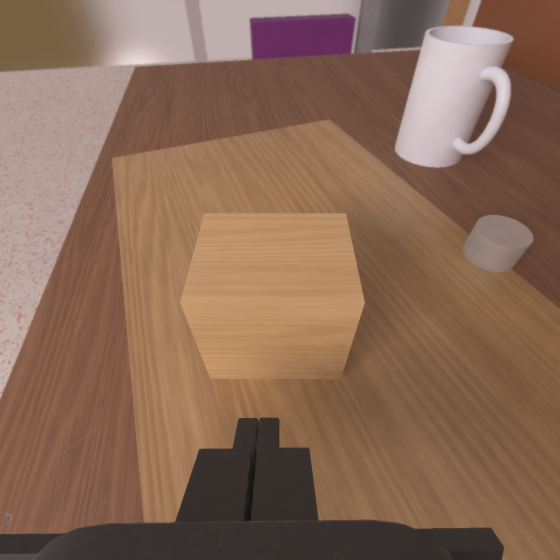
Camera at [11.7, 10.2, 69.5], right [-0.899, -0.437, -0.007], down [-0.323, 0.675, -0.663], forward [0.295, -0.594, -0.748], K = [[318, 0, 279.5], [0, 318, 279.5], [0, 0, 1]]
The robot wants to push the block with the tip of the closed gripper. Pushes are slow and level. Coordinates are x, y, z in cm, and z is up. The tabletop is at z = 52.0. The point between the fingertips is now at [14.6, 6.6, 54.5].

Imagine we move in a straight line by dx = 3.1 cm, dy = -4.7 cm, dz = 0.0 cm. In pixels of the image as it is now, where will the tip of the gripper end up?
[250, 323]

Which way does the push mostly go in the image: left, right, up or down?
up

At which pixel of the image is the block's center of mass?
[275, 299]

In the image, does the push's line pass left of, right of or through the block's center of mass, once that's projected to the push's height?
Left of it

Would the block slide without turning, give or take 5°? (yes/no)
no

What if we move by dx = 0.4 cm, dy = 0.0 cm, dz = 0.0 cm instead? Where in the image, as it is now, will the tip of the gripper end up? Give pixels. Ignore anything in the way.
[251, 423]

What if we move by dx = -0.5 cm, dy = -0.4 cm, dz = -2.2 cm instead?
[273, 438]
